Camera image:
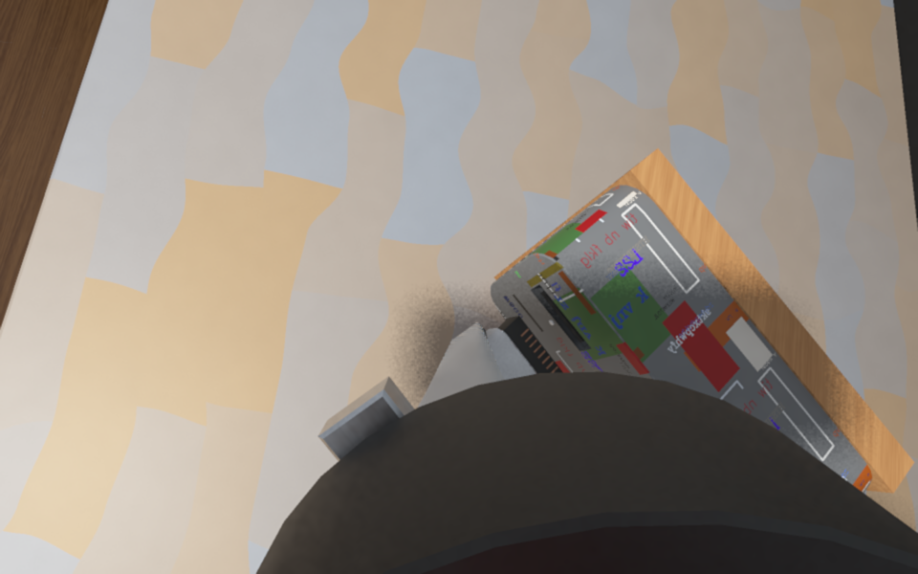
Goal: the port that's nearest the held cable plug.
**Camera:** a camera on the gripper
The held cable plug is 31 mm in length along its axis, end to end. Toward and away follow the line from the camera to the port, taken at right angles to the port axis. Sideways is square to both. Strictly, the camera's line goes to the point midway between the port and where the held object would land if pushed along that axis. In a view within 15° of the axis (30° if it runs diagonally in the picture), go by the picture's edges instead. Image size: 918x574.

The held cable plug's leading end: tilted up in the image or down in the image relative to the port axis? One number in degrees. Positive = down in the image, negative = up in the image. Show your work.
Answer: Leading end at (538, 347)
10 mm back along its center line: (518, 367)
If it were straight, that would be at (517, 366)
The difference has a component of 1.4 px down in the image
At about 3.1 px/mm, that's 1.4 / 3.1 = 0.5 mm
Its rear end leans asin(0.5 / 10) = 3° that way, so its leading end points up in the image
Answer: -3
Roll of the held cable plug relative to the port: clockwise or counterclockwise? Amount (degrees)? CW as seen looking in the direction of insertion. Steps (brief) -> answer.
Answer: Across its leading end, its midline runs from (514, 316) to (562, 378)
Matched to the port, that would run from (511, 317) to (564, 377)
So it's rolled about 9° clockwise
Answer: 9° clockwise
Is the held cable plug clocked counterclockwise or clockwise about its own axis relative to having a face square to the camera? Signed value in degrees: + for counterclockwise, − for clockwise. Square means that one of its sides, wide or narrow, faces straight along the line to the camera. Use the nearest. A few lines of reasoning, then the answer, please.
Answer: Across its leading end, its midline runs from (514, 316) to (562, 378)
Square to the camera, that would run from (509, 318) to (567, 376)
So it's rolled about 19° clockwise
Answer: -19
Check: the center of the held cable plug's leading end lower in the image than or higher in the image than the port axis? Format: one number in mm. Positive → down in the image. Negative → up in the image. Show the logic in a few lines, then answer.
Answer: Leading end at (538, 347), port at (560, 318)
Gap along the axis ≈ 12.2 mm
Pushed straight in, it lands at (562, 325)
Its miss has a component of 6.6 px down in the image
Scale that way ≈ 2.98 px/mm
Offset = 6.6 / 2.98 = 2.2 mm
Answer: 2.2
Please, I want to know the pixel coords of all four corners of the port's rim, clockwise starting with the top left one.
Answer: (530, 289), (539, 284), (591, 348), (580, 351)
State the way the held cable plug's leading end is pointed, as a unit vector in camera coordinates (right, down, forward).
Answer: [0.70, -0.62, 0.35]
